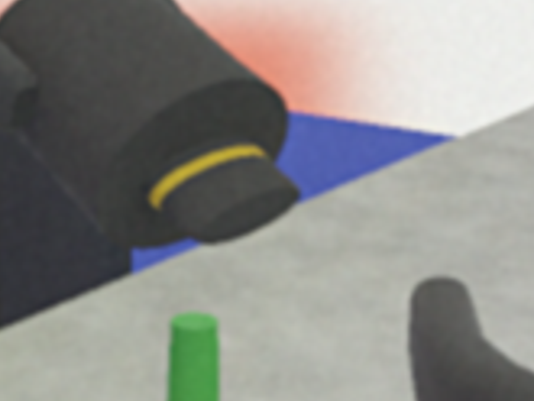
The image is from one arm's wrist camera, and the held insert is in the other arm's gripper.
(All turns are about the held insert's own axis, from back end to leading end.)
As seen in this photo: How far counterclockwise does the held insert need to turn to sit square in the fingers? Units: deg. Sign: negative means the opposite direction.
-11
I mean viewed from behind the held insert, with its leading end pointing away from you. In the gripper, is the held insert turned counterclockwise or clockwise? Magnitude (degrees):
Clockwise, 11°
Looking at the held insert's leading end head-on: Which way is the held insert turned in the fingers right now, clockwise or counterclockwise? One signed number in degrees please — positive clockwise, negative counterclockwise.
-11
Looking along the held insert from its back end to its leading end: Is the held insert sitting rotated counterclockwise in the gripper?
No
